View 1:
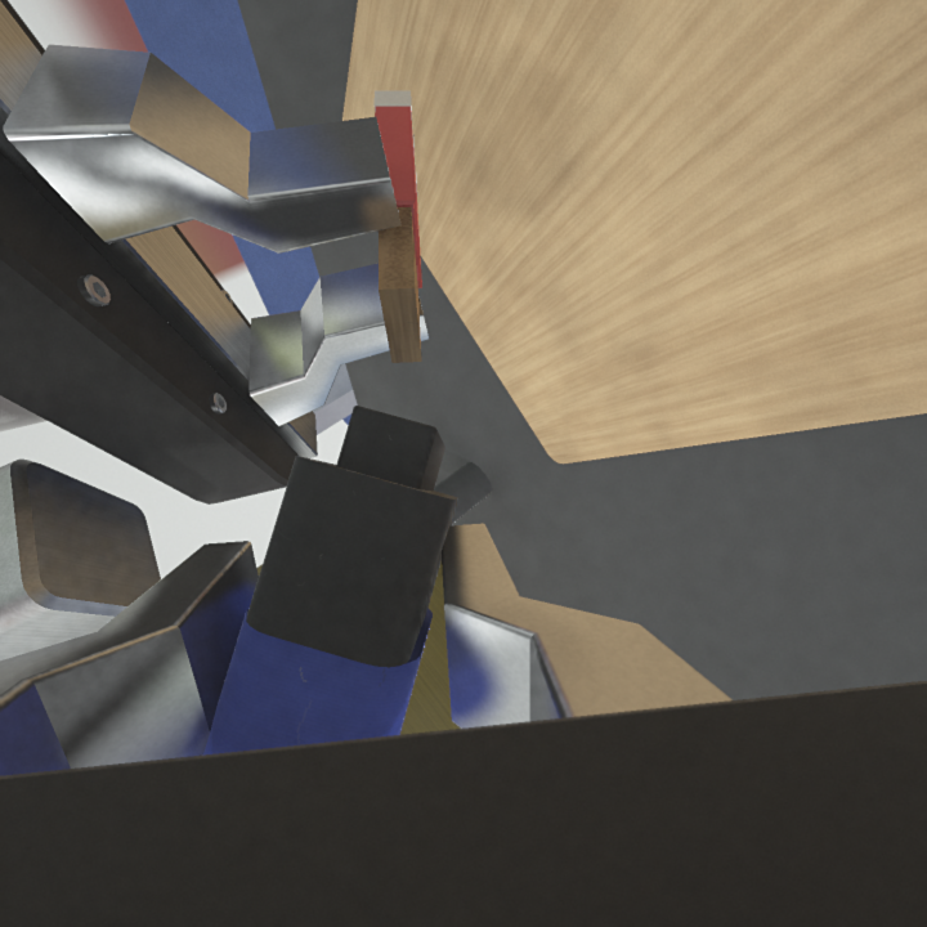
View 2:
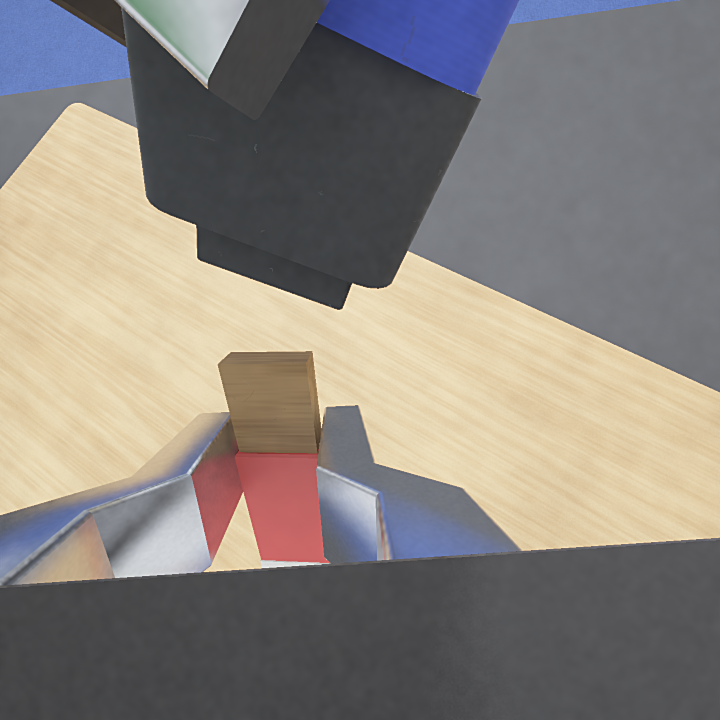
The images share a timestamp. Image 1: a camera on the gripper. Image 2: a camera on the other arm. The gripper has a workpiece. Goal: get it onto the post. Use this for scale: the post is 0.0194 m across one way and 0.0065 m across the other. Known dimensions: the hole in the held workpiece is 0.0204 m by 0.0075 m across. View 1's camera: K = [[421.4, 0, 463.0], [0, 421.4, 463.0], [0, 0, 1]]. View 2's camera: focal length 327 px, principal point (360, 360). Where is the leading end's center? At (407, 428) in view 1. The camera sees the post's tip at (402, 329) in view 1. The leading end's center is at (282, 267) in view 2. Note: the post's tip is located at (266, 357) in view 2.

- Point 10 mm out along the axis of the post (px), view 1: (403, 368)
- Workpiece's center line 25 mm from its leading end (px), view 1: (370, 556)
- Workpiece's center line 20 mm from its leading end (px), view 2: (303, 157)
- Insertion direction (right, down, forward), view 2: [0.05, 0.91, 0.42]
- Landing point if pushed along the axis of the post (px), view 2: (294, 357)
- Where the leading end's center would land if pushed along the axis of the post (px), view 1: (405, 352)

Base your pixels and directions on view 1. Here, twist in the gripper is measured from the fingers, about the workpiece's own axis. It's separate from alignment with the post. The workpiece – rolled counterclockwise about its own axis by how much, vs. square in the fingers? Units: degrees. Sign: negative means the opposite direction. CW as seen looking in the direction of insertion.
4

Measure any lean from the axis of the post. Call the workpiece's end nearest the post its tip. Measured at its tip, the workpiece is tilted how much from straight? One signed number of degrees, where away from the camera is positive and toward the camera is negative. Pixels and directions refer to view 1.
-26°

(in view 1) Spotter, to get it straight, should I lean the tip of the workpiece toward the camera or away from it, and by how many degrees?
Away from the camera, 26°

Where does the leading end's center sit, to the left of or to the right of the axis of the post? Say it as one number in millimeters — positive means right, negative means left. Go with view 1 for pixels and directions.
0.4

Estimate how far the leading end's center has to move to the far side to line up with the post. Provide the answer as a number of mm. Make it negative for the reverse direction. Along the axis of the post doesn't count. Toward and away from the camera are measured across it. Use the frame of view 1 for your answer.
-6.5

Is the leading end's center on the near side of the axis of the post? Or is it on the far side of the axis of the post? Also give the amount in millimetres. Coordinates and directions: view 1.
6.5 mm to the far side

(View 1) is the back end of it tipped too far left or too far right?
left

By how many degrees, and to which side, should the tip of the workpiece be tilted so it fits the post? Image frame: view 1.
17° to the left

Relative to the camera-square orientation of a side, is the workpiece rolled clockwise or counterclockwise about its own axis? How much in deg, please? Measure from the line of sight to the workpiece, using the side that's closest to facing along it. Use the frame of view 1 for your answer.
10 degrees counterclockwise

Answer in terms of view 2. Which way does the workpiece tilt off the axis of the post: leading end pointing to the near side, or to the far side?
Far side

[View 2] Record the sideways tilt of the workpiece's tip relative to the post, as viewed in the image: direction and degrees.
Left, 14°

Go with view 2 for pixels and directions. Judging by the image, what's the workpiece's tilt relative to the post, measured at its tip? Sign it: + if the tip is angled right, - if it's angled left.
-14°
